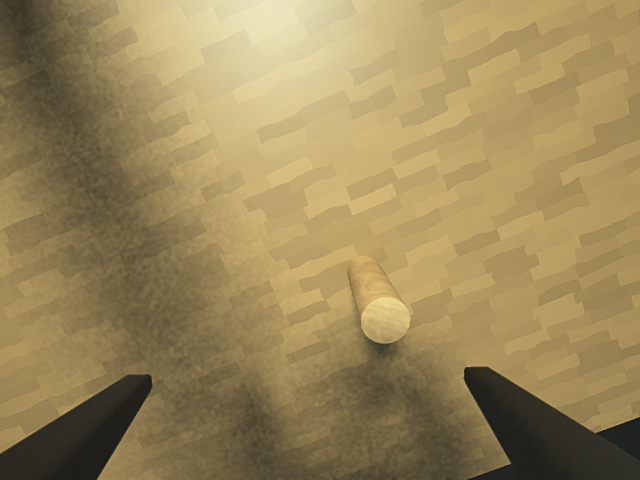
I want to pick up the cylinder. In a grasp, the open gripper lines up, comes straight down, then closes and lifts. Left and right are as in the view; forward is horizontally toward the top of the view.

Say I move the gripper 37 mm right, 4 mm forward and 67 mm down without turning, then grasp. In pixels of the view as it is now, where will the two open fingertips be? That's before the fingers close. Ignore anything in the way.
[290, 291] and [487, 287]

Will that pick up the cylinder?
No.

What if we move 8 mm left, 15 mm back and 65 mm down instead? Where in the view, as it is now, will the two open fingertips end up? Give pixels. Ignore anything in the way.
[195, 332] and [391, 328]

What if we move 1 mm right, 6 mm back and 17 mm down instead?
[178, 368] and [447, 362]

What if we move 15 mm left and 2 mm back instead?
[101, 388] and [412, 381]

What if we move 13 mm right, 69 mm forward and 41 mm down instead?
[218, 149] and [471, 144]
